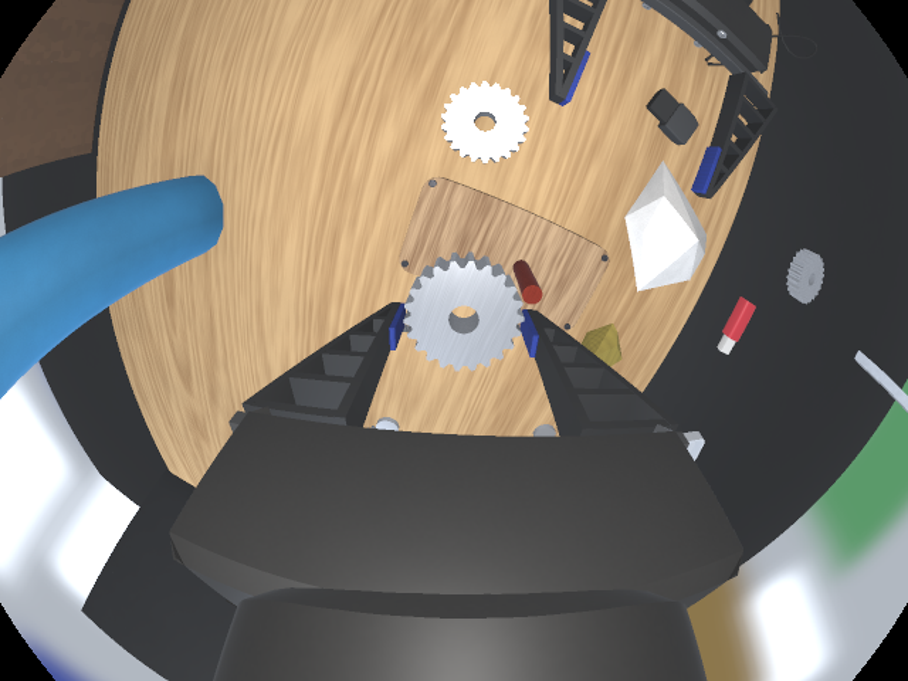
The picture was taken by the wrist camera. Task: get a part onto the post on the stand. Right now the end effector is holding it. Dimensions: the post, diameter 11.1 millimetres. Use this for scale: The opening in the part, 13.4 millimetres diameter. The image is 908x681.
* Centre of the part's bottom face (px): x=463, y=305
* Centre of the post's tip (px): x=532, y=295
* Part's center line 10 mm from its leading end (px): x=463, y=313
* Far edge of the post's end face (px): x=533, y=304
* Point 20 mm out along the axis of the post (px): x=538, y=310
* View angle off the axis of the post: 23.0°
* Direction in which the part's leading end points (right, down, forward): [0.03, -0.47, 0.88]
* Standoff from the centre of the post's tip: 15.8 mm
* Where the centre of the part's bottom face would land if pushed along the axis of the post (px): x=465, y=293
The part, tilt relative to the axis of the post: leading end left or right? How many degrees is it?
2.8° left
